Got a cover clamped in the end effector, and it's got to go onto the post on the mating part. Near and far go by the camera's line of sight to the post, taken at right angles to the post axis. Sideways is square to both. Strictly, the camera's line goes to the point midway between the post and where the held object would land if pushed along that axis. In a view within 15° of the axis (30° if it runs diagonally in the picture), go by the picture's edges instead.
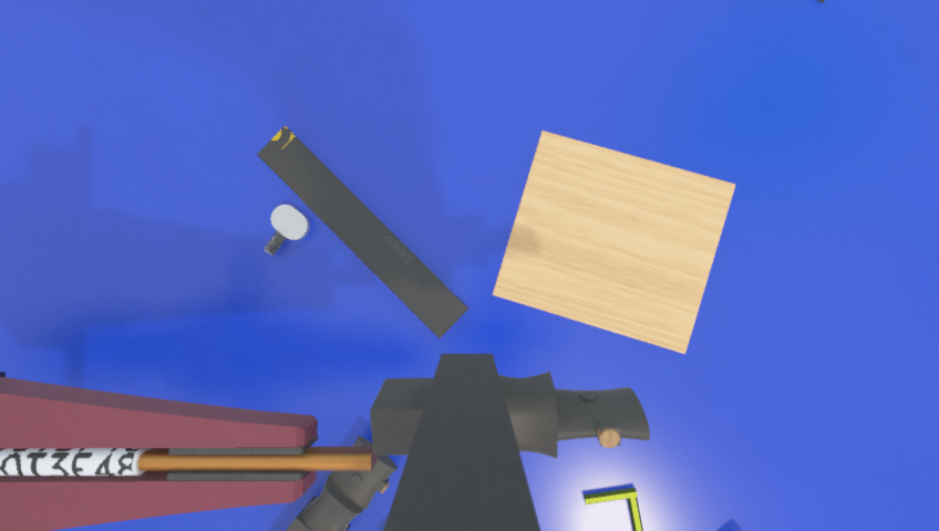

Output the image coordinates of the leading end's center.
(379, 414)
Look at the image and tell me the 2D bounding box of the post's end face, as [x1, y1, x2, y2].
[370, 446, 377, 470]
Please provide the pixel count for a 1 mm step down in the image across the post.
3.9
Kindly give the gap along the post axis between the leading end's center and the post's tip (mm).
2.1
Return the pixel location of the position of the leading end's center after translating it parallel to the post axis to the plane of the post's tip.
(372, 414)
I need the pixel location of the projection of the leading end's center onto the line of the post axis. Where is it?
(381, 457)
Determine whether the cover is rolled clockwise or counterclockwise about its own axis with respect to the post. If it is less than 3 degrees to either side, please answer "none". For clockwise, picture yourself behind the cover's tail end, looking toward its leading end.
counterclockwise
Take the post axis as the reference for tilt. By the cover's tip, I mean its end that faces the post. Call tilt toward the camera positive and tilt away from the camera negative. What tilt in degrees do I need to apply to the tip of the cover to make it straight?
+3.6°
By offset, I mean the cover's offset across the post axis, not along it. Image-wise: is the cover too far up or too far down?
Too far up
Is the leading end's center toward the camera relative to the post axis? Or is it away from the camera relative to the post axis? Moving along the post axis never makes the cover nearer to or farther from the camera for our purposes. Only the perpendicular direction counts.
toward
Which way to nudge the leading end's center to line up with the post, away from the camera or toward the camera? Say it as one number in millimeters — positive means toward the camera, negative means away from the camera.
-7.4
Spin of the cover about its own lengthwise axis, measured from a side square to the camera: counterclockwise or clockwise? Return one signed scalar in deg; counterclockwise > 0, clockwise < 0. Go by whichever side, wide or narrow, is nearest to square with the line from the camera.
30.1
